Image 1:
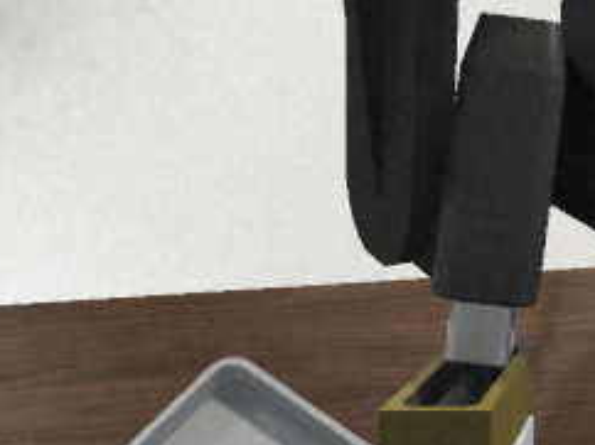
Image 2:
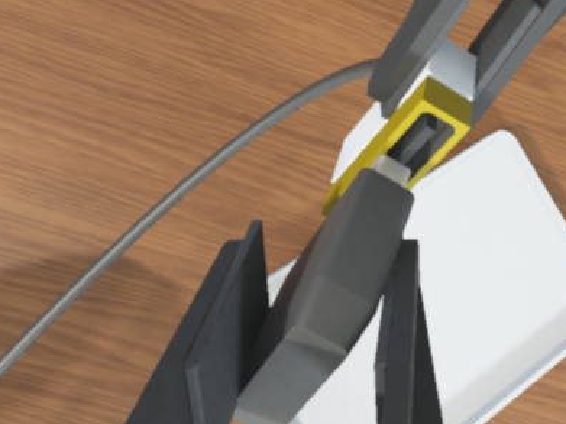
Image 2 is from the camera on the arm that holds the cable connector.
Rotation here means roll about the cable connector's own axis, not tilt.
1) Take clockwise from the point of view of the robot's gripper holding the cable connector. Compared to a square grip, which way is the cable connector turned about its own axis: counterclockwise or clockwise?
clockwise
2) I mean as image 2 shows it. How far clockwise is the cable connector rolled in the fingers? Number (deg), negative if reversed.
30.0
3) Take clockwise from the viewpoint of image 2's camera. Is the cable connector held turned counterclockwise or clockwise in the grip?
clockwise
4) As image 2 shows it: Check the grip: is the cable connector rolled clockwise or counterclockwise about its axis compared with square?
clockwise
